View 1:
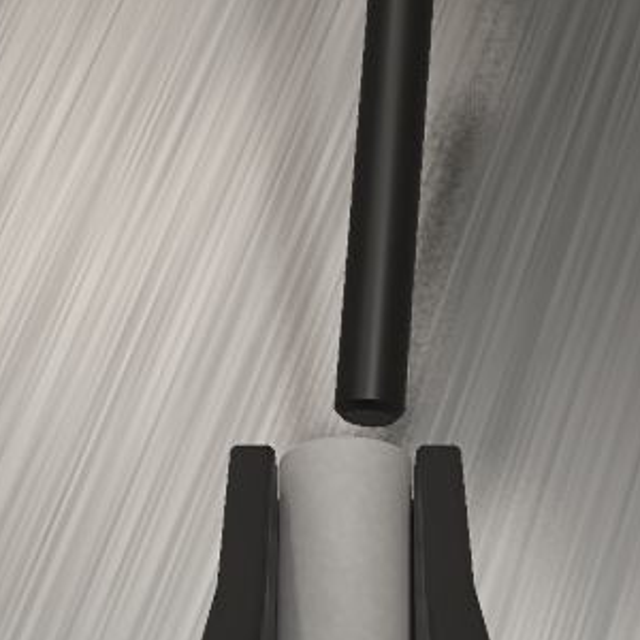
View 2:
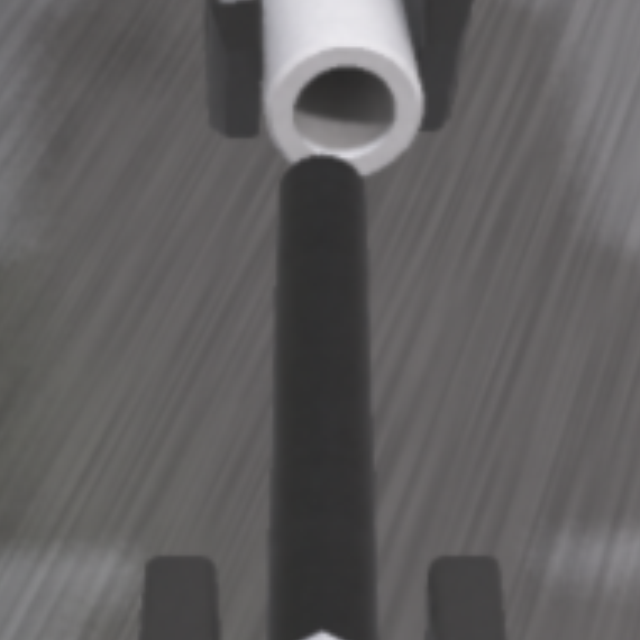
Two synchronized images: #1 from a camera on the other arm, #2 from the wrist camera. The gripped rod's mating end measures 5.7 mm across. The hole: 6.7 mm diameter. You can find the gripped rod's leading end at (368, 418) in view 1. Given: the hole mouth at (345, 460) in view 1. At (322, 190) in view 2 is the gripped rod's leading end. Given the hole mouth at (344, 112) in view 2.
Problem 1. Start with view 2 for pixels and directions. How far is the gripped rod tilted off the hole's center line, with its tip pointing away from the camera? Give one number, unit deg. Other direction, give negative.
6

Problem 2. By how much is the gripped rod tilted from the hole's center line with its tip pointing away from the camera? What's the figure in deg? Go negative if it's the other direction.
6

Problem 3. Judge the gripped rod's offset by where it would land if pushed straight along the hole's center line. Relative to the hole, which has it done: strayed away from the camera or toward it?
away

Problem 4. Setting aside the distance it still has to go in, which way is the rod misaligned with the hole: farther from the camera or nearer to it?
Farther

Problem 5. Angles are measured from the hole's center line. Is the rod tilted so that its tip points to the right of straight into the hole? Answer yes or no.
yes

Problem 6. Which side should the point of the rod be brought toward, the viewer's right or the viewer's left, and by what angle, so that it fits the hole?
The viewer's left, 4°
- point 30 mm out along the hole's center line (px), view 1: (345, 126)
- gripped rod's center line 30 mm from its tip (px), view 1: (394, 80)
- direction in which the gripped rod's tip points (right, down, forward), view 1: [-0.08, 0.96, -0.27]
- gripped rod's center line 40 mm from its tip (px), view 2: (322, 525)
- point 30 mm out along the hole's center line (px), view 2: (388, 377)
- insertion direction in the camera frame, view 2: [-0.08, -0.66, 0.75]
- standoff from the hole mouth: 4.8 mm
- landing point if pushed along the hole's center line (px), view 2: (316, 152)
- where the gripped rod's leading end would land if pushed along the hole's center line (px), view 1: (368, 474)
